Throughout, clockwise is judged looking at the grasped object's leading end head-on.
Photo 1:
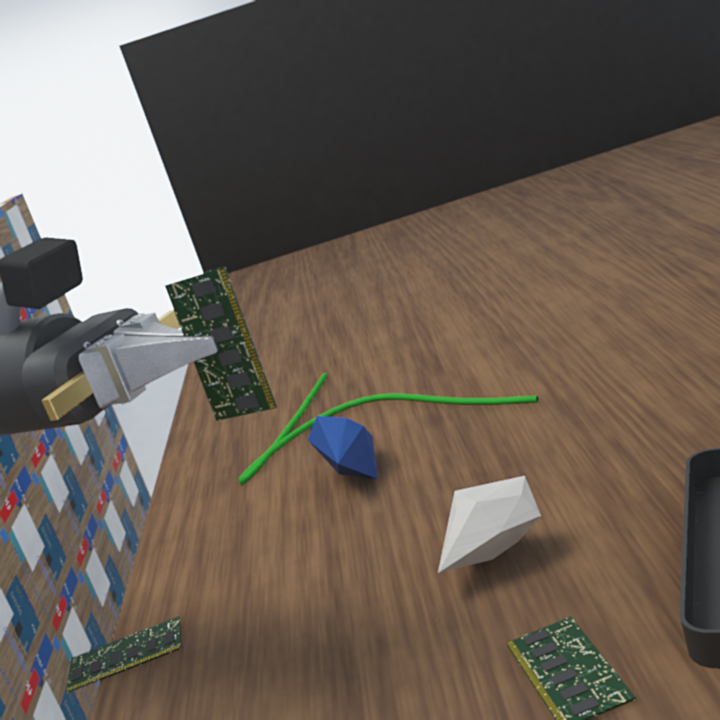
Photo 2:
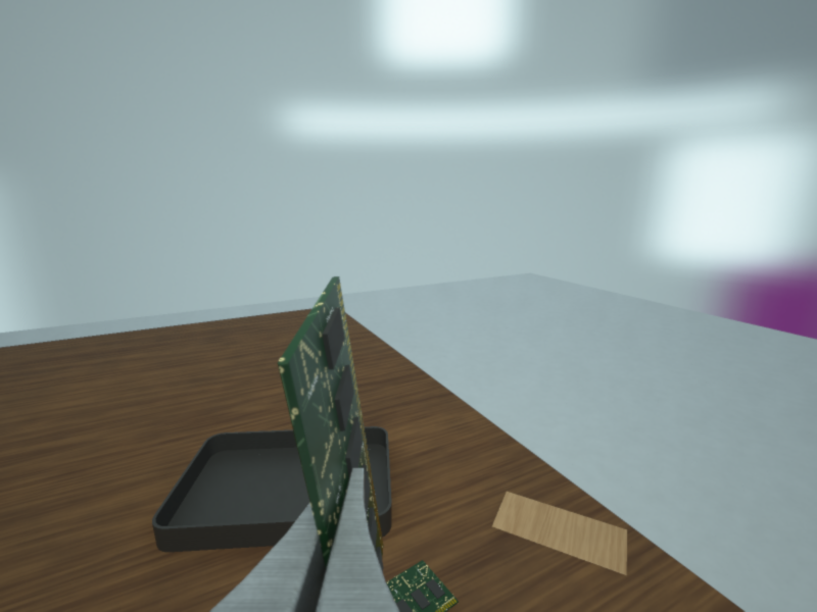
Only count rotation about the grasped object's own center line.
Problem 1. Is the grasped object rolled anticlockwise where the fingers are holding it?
No
